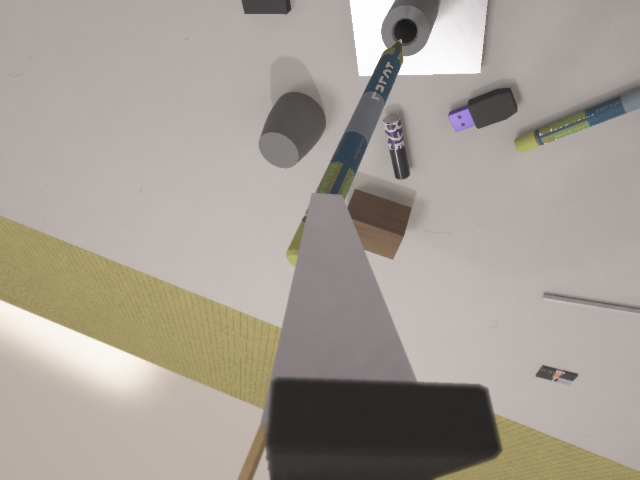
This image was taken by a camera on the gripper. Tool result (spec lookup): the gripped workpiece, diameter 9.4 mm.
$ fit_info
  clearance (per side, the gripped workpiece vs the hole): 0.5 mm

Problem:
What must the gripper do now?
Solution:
Tilt the gripped workpiece's rear end 5° nearer to the camera, pivoting on its leading end. Then guide it straight in.
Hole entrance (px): (404, 32)
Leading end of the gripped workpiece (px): (400, 40)
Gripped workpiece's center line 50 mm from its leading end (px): (369, 109)
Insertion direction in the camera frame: [0.32, -0.73, 0.60]

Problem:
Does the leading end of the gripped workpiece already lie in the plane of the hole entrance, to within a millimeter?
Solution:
No
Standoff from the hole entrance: 8 mm
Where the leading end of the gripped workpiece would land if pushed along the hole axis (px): (404, 32)
